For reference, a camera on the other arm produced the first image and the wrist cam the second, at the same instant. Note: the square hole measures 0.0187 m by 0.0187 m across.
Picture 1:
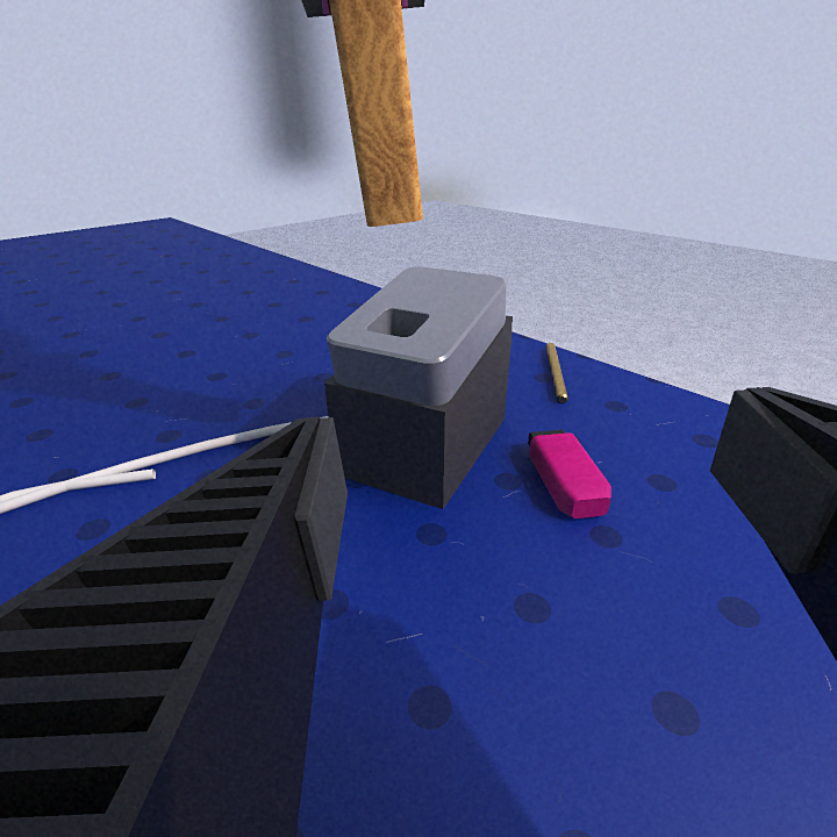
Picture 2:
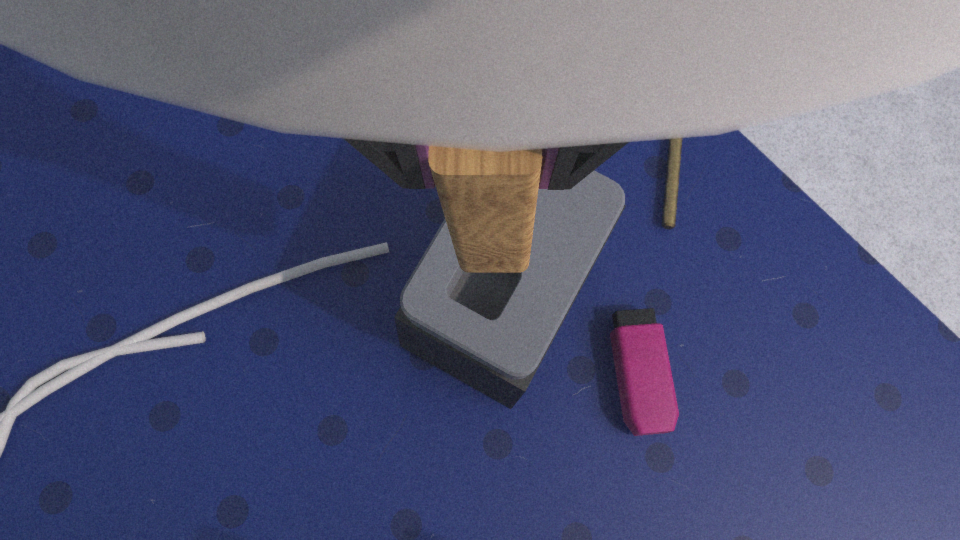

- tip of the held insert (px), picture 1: (394, 215)
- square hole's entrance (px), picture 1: (397, 321)
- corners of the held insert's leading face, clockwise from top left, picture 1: (368, 211), (420, 204), (423, 220), (366, 227)
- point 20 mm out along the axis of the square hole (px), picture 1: (392, 269)
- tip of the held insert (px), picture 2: (494, 238)
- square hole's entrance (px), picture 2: (483, 282)
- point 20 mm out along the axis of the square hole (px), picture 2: (483, 269)
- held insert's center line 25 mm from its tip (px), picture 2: (491, 208)
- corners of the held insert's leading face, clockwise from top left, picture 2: (459, 205), (528, 205), (529, 272), (458, 272)
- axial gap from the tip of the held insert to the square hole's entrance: 37 mm
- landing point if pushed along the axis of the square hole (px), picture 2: (492, 268)
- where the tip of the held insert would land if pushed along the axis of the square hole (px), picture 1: (404, 315)
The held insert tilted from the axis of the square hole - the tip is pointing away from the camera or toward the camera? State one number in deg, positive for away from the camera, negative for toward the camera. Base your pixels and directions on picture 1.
-1
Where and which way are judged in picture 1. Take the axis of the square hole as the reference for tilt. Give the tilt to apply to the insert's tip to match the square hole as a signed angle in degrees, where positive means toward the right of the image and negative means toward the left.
-2°
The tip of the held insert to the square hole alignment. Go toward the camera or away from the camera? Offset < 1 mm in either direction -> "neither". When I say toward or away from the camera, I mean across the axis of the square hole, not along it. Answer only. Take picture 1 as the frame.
toward
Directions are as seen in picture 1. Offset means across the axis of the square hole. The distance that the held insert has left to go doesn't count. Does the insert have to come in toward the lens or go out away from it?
in
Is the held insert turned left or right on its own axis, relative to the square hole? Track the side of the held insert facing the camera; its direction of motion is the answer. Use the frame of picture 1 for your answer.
right
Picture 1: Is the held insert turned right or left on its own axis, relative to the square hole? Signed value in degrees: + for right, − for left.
+29
